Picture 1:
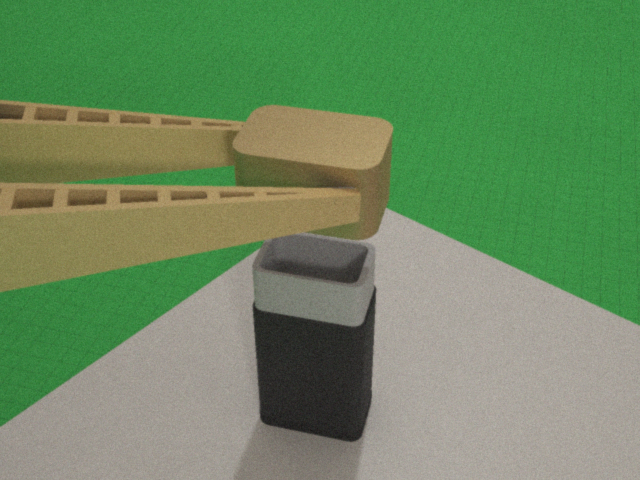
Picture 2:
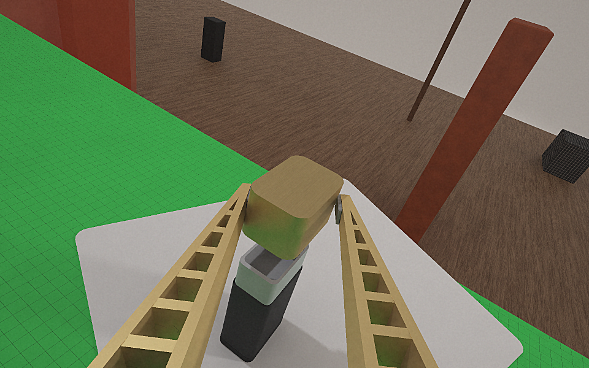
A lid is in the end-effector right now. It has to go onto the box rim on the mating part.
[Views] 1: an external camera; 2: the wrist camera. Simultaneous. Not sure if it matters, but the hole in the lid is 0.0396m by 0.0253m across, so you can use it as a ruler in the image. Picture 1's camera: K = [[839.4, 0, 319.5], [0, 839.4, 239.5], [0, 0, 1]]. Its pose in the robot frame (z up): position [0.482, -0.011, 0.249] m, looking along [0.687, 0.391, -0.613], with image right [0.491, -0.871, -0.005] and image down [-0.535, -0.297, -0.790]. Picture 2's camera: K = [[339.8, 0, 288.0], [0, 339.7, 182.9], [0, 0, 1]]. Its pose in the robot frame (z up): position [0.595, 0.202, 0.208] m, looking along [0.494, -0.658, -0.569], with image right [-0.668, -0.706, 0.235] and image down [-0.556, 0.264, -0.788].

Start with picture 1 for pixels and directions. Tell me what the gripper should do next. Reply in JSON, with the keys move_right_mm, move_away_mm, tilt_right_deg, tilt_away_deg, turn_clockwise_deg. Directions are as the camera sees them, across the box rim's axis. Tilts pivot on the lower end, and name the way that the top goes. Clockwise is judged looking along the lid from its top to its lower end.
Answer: {"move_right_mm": -0.2, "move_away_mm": 0.9, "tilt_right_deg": 0, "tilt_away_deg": 0, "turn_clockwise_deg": 0}

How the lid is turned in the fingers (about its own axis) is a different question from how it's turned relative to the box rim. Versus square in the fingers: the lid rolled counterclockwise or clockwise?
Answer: Clockwise
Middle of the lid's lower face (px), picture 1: x=314, y=204
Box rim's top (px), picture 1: x=314, y=257
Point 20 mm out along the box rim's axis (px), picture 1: x=314, y=207
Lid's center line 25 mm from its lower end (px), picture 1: x=313, y=135
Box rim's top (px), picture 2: x=276, y=252
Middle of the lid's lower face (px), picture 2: x=287, y=223
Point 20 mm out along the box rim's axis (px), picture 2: x=285, y=225
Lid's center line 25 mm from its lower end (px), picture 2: x=300, y=183
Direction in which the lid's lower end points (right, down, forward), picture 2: [-0.23, 0.79, 0.57]
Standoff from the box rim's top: 21.8 mm
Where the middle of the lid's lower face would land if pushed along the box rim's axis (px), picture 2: x=278, y=252
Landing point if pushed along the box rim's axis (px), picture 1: x=315, y=258

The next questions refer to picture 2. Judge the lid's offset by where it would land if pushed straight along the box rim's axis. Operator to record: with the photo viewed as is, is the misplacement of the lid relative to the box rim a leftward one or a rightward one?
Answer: Rightward

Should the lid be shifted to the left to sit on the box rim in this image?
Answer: Yes
